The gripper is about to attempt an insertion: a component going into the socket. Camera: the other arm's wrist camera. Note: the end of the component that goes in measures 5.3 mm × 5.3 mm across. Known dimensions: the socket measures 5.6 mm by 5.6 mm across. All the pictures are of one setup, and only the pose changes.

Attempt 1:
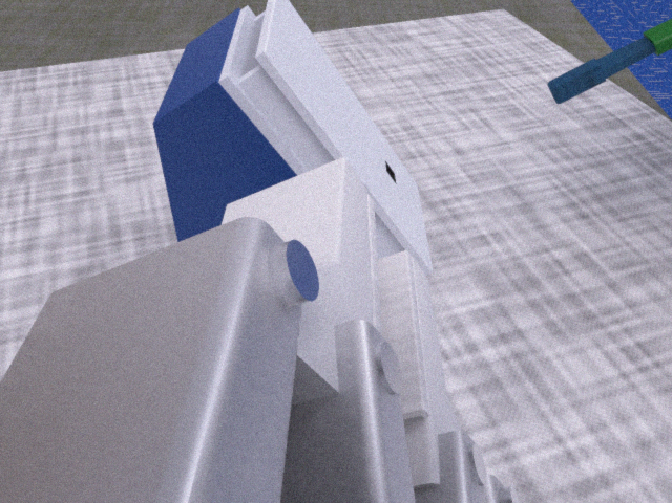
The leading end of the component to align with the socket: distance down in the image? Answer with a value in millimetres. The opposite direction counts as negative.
-1.6
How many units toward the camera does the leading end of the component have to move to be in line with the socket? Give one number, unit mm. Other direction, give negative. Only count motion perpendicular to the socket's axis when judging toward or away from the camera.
1.3
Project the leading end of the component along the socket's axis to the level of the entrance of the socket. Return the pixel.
x=393, y=176

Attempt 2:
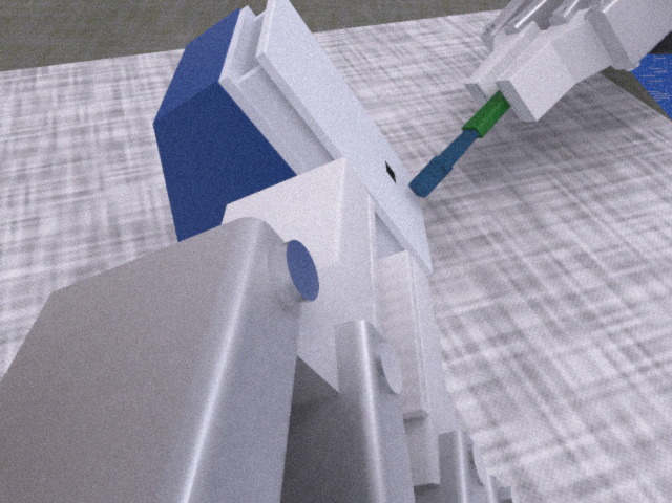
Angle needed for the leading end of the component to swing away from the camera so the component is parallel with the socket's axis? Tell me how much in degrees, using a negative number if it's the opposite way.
29.3
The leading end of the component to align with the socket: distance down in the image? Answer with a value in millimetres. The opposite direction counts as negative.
-9.2
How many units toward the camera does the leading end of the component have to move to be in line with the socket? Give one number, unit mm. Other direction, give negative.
5.6
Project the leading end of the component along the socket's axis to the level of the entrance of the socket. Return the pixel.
x=407, y=196

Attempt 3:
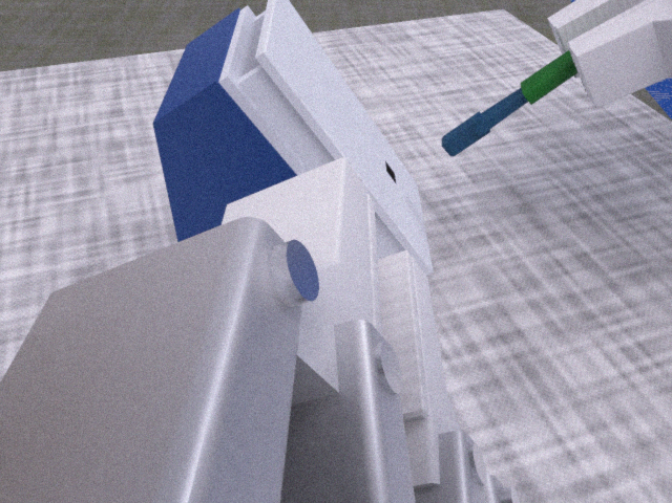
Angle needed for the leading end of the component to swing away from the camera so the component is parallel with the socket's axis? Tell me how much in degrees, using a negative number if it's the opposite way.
-8.5
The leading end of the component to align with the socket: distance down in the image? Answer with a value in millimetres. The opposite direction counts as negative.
-1.2
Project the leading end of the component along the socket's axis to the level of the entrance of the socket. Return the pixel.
x=392, y=175

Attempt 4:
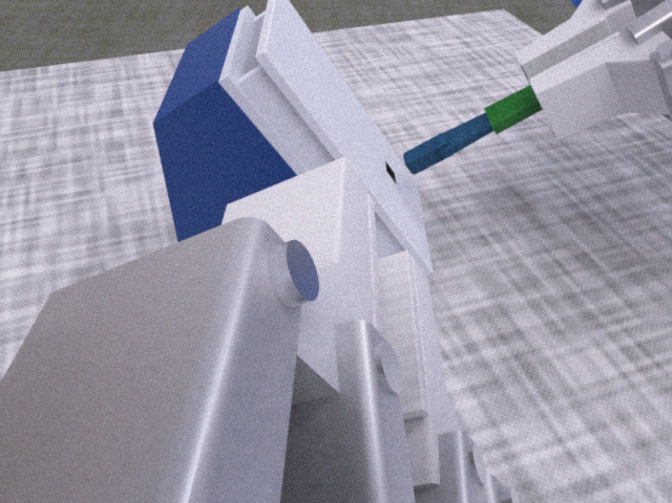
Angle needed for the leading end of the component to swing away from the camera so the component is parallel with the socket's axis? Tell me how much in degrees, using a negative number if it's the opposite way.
0.0
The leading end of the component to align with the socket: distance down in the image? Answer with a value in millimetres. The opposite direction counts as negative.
-0.3
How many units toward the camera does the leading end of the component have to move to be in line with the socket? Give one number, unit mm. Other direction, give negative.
-2.2
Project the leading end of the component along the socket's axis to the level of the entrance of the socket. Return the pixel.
x=389, y=174

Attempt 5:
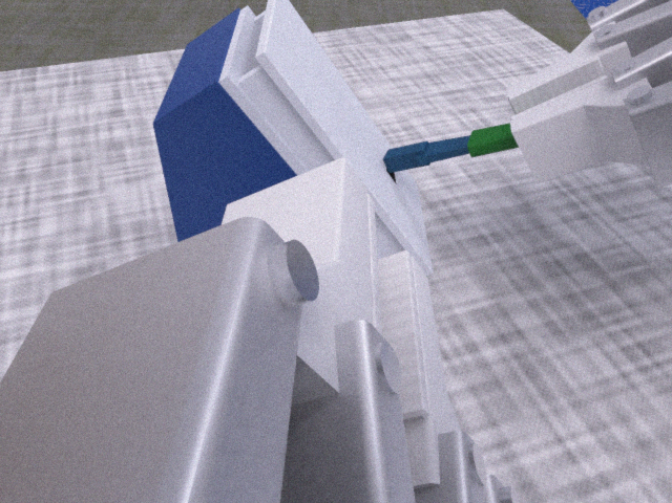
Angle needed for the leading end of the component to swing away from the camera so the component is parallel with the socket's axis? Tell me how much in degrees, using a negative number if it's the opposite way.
-13.7
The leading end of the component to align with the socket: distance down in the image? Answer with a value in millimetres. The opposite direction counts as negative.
3.5
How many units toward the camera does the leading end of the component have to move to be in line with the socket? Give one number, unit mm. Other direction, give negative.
-2.2
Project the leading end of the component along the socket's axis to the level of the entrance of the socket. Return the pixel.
x=384, y=163

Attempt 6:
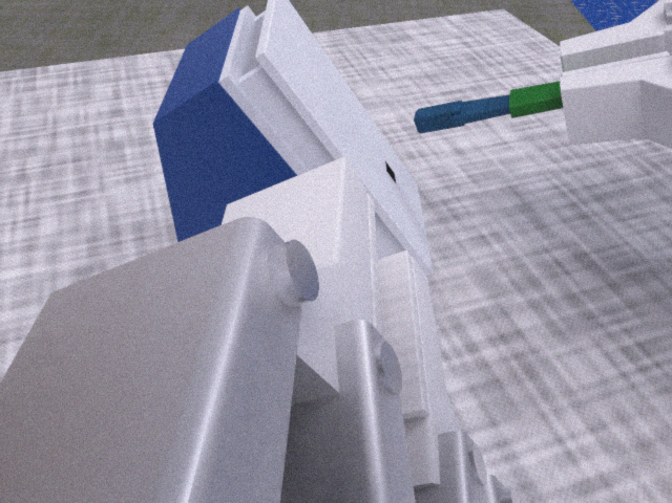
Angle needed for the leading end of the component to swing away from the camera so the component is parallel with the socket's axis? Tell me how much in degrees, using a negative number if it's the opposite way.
-7.5
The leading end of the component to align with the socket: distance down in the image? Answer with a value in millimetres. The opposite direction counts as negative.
9.9
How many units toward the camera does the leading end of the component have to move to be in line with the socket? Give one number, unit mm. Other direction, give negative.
-4.7
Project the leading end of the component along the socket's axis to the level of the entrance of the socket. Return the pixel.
x=372, y=145

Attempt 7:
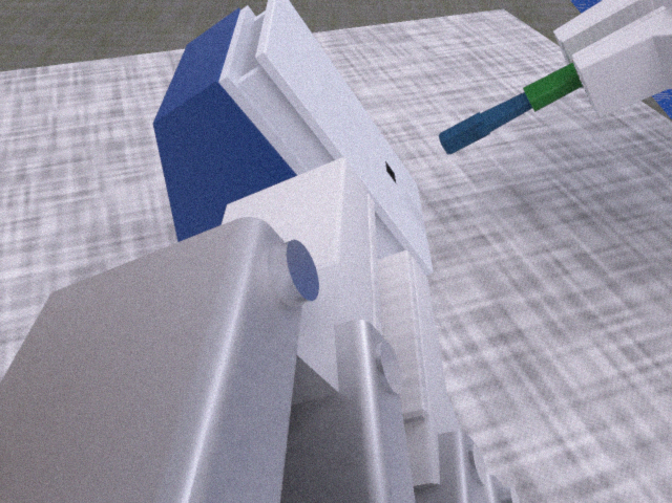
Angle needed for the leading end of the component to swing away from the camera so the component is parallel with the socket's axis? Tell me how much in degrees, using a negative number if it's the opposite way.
0.0
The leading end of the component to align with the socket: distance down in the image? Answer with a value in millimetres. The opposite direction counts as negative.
0.0
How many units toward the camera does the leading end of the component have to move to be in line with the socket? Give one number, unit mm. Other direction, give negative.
0.0
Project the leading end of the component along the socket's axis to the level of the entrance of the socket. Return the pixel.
x=390, y=172

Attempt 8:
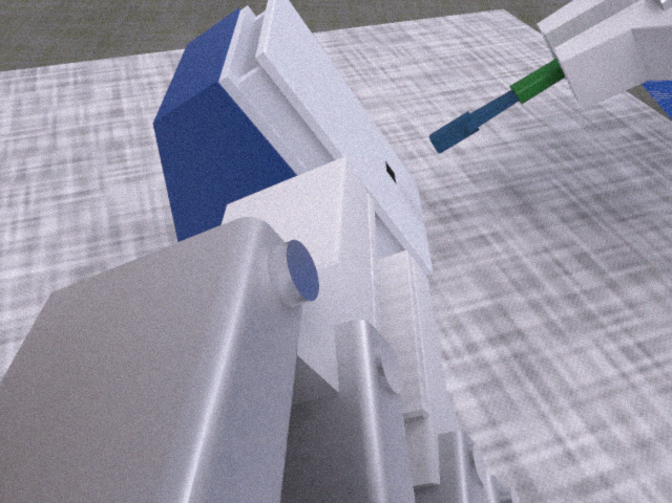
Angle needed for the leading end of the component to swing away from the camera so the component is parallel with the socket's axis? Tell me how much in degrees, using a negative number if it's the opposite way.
5.2
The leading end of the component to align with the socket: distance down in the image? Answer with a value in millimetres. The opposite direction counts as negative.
1.4
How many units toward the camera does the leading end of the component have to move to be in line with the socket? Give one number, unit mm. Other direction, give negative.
-0.8
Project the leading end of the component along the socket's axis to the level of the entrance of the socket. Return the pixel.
x=388, y=168
